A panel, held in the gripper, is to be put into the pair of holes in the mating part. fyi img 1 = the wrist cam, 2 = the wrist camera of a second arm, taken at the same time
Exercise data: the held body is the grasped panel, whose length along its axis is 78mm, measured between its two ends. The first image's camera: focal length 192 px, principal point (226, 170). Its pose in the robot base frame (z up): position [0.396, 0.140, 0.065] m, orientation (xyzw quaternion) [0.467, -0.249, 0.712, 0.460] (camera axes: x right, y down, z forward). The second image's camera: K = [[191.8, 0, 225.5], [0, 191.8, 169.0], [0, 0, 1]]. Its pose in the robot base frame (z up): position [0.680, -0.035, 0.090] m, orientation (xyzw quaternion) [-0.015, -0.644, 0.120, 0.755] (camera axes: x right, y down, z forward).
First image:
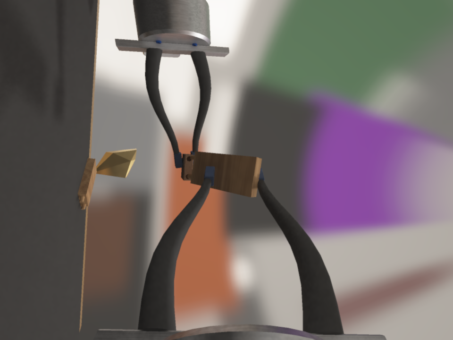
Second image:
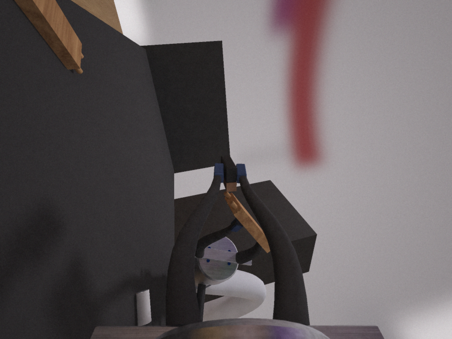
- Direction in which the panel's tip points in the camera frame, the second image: [-0.55, -0.71, -0.45]
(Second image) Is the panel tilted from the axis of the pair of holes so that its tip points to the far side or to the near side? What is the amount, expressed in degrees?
8° to the near side
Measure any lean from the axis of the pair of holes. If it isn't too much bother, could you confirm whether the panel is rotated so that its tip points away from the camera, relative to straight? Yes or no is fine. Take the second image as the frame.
No
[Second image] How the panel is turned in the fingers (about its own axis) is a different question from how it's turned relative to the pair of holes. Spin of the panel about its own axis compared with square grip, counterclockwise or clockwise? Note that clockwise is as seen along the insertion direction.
Clockwise
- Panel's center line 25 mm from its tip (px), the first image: (208, 169)
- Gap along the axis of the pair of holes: 13.5 mm
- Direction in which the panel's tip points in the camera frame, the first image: [-0.81, -0.12, 0.57]
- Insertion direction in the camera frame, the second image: [0.00, -0.90, -0.43]
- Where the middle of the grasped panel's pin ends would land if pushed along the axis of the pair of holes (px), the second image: (228, 185)
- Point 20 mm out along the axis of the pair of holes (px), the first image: (191, 170)
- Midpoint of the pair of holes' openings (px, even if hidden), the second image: (228, 183)
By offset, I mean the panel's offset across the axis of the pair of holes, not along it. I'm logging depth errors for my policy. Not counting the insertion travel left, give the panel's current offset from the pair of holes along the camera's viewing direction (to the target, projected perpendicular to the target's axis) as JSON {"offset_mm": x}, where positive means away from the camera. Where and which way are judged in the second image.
{"offset_mm": -2.7}
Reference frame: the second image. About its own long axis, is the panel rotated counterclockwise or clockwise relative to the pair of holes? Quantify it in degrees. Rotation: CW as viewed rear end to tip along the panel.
6° clockwise
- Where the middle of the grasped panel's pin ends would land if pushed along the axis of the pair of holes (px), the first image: (188, 165)
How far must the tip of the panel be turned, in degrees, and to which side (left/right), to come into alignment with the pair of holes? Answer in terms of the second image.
33 degrees, right
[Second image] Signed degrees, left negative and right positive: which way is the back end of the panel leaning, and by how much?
+33°
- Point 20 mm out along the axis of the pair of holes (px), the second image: (228, 201)
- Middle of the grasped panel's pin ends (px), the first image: (190, 166)
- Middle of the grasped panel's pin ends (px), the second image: (228, 197)
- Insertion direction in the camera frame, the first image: [-0.35, -0.12, 0.93]
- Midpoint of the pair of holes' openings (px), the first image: (188, 167)
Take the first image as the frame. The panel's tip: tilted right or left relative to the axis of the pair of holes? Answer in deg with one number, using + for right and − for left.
-34
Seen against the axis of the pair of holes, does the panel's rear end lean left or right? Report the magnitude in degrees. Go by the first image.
34° right
